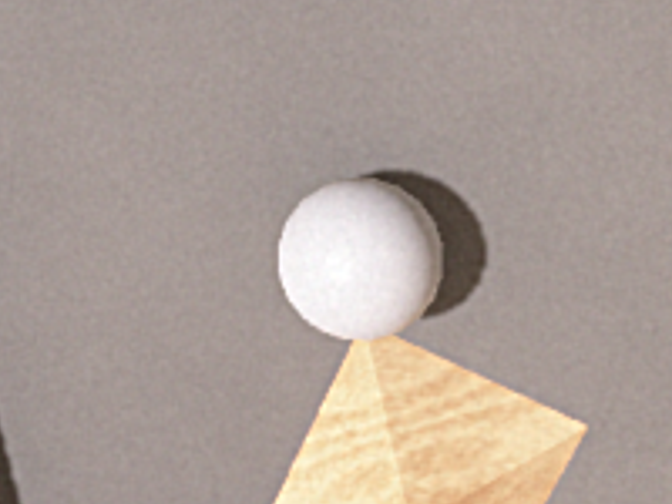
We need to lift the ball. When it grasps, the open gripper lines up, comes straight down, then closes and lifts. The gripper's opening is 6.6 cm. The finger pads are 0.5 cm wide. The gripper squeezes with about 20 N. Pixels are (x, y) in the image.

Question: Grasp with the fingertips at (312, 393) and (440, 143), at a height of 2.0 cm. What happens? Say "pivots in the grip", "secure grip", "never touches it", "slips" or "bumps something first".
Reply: secure grip
